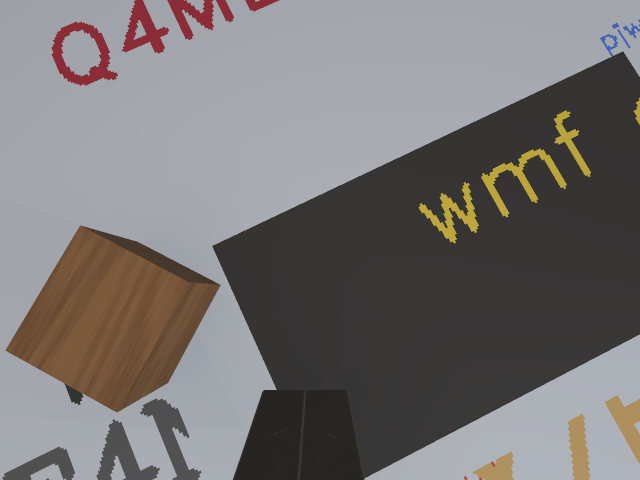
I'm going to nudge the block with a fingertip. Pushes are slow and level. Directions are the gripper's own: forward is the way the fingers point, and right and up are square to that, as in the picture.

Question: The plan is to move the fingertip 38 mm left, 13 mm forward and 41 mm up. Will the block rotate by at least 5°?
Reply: Yes

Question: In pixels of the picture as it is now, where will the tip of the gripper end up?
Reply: (151, 251)
